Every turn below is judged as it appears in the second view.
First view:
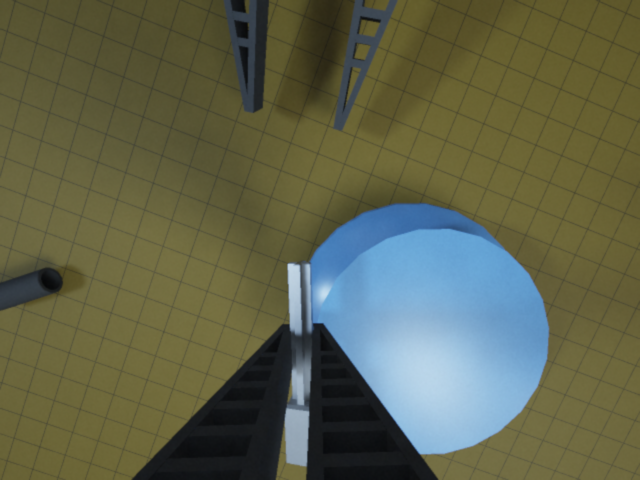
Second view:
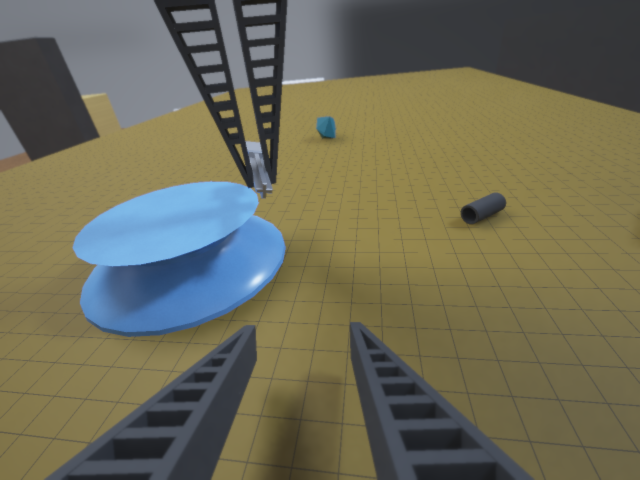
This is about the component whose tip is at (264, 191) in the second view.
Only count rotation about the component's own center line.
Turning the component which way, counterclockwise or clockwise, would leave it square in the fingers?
Counterclockwise
